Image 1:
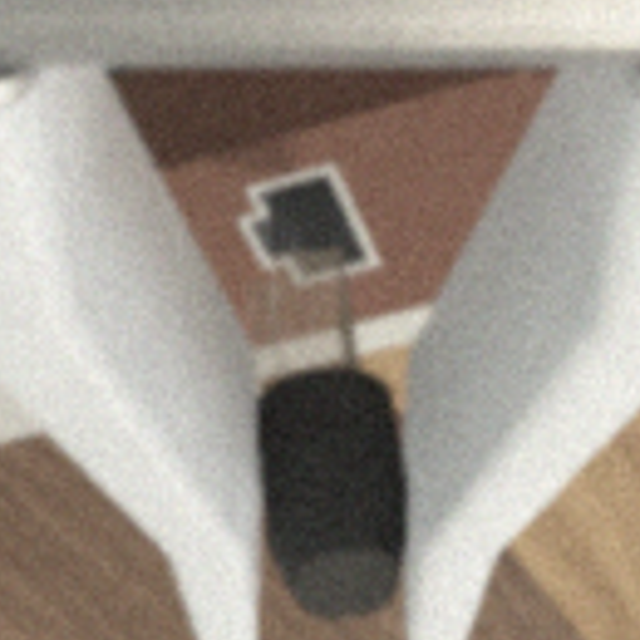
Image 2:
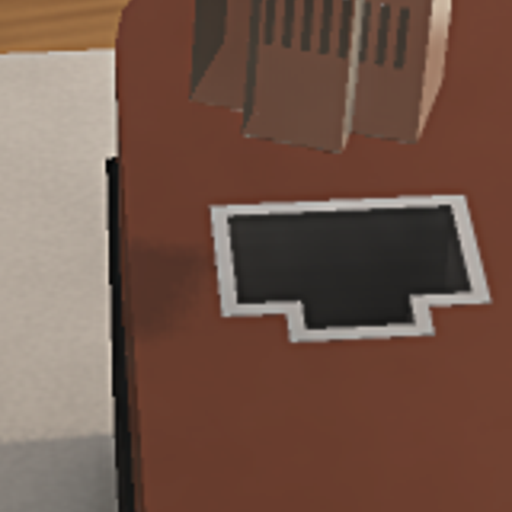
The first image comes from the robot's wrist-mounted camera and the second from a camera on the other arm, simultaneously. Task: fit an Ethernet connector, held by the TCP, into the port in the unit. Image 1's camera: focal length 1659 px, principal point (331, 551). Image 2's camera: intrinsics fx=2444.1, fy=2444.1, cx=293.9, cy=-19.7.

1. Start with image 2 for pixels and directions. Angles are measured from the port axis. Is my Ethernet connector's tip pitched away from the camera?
No.

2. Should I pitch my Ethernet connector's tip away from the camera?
Yes.

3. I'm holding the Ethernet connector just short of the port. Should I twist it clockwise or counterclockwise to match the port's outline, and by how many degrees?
Counterclockwise, 20 degrees.

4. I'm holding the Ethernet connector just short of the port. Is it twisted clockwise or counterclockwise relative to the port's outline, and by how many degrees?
Clockwise, 20 degrees.

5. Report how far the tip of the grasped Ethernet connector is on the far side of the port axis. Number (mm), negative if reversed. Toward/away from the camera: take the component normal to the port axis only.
-0.4

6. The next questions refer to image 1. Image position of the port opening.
(314, 227)

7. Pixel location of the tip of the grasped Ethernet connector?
(304, 294)

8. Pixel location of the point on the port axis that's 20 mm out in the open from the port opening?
(313, 381)

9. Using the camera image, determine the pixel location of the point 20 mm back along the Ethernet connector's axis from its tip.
(329, 464)

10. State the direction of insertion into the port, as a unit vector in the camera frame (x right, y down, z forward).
[0.00, -0.81, 0.58]

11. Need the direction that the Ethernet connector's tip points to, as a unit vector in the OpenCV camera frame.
[-0.12, -0.82, 0.56]

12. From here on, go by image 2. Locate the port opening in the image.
(347, 254)

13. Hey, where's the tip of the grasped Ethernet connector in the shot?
(317, 94)

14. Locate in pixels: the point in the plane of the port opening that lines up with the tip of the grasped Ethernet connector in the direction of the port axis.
(312, 258)

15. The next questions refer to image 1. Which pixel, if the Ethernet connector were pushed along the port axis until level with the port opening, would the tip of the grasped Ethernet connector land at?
(305, 214)

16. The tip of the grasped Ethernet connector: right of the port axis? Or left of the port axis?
left
